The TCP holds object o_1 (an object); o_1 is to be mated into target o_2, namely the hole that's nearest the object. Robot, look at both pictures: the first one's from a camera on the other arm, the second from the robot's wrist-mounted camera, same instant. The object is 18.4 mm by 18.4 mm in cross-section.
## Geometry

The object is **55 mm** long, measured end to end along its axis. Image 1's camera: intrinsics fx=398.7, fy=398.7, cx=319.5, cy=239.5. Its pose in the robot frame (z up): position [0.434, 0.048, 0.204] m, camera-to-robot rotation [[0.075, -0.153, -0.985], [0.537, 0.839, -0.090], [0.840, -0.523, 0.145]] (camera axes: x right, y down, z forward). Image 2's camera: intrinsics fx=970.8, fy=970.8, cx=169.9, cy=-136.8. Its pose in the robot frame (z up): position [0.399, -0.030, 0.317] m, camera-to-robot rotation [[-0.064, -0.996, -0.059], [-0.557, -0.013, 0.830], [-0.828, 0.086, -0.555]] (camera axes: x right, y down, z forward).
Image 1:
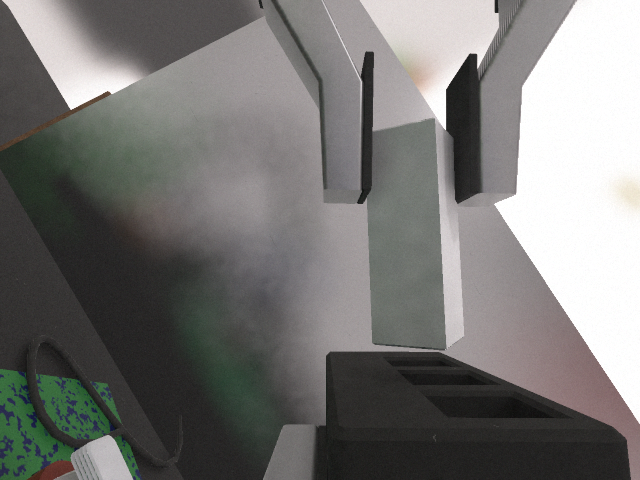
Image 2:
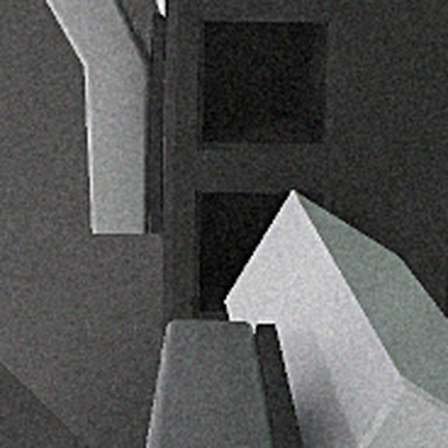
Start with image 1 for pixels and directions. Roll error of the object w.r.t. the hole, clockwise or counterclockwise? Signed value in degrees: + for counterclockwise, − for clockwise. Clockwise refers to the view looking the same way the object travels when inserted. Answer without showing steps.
-31

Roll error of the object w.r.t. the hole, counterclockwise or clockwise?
Clockwise

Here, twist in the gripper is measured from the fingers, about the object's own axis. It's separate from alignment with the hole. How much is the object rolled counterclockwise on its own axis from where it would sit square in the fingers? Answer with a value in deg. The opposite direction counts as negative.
-31

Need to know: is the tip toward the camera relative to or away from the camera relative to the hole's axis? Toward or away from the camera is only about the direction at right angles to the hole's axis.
Toward

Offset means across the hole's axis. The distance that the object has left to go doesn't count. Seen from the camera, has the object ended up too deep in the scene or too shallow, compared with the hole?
Too shallow

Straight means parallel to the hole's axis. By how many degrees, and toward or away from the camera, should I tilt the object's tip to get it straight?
5 degrees, toward the camera.

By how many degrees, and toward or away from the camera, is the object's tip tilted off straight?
5 degrees, away from the camera.
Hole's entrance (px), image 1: [444, 376]
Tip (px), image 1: [419, 341]
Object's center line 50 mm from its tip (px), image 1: [411, 152]
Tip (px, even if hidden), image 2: [311, 276]
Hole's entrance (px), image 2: [261, 255]
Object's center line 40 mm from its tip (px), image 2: [388, 430]
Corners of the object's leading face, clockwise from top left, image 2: [293, 194], [393, 256], [330, 360], [229, 297]
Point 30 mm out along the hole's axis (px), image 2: [289, 367]
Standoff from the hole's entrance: 9.0 mm
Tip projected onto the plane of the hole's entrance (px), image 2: [302, 248]
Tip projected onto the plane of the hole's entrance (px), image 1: [420, 377]

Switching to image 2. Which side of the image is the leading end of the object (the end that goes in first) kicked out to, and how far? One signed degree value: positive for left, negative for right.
3°
